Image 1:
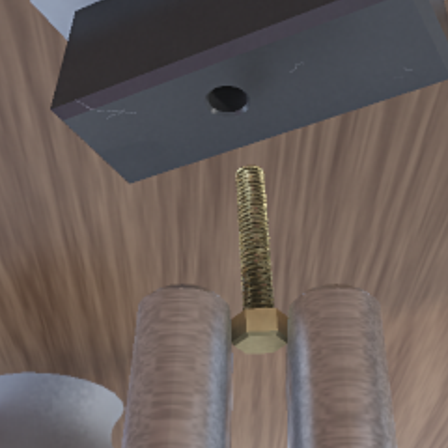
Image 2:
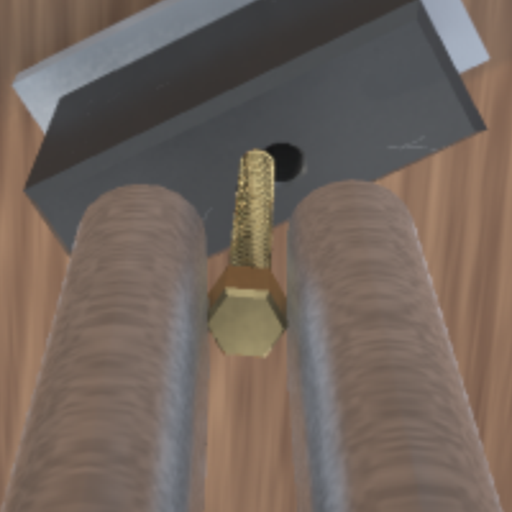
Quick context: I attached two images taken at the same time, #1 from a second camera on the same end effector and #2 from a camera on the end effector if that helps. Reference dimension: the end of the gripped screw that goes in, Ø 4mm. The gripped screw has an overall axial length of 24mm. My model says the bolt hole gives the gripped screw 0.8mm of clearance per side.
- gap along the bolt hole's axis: 8 mm
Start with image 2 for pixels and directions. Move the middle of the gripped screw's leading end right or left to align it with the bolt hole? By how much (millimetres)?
right, 3 mm
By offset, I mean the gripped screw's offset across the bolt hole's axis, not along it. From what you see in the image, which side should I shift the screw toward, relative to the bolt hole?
The right
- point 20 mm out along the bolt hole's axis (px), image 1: x=222, y=223
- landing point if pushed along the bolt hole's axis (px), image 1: x=250, y=128
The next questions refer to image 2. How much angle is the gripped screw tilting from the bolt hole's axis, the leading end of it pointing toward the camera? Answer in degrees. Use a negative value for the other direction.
-4
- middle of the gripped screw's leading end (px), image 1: x=249, y=172
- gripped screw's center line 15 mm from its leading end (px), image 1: x=256, y=273
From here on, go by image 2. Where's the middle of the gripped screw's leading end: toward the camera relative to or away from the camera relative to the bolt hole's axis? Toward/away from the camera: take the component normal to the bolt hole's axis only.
toward
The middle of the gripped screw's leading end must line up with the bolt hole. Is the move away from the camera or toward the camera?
away
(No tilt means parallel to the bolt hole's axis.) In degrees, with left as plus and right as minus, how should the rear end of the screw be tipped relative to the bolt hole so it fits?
-3°
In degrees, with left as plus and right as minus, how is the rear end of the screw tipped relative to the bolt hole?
+3°
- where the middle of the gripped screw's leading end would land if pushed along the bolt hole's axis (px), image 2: x=255, y=124
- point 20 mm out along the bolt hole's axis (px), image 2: x=292, y=289
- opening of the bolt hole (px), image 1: x=227, y=101
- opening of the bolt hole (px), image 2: x=281, y=165
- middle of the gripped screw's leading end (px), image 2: x=257, y=165
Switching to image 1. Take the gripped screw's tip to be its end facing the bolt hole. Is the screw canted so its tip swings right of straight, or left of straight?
Left
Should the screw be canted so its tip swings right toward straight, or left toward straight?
Right
